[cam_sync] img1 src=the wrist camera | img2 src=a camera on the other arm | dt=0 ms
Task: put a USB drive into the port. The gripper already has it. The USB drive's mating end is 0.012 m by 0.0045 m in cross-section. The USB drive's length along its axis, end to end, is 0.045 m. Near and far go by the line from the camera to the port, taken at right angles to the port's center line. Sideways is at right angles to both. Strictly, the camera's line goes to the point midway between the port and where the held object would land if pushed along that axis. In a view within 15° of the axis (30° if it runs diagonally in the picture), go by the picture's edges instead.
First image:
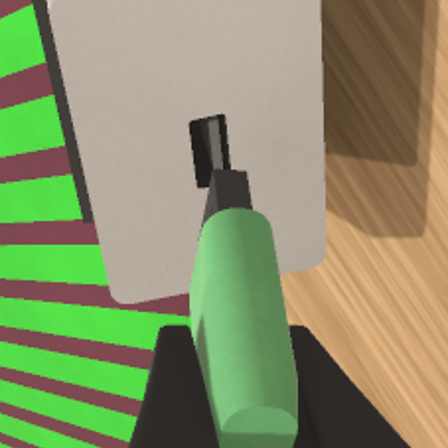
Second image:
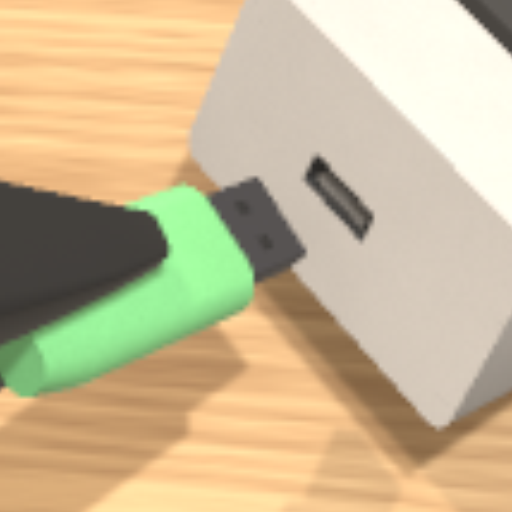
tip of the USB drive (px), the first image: (222,205)
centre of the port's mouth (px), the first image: (210,152)
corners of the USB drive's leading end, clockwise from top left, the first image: (212,167), (247,169), (230,241), (198,239)
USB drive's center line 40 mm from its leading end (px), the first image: (248,420)
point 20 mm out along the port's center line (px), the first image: (238,245)
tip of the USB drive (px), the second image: (273,222)
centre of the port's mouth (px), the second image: (338,197)
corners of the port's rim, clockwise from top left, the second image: (316,152), (375,215), (361,242), (303,179)
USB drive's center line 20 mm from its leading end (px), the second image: (164,266)
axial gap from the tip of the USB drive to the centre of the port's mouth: 12.3 mm
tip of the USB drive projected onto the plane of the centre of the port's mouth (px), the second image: (342,196)
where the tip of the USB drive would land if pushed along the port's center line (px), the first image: (206,150)
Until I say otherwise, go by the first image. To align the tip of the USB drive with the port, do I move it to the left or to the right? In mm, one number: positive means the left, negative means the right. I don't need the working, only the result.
-0.5
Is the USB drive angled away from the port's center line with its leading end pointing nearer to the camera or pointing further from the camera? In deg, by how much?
further, 5.8 degrees
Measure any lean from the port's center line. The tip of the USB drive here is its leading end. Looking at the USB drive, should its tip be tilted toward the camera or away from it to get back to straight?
toward
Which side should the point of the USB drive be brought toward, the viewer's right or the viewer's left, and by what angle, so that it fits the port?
The viewer's left, 5.3°
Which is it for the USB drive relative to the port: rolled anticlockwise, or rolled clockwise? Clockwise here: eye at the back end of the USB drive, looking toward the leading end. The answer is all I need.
clockwise
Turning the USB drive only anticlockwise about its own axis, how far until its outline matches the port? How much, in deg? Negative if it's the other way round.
15.2
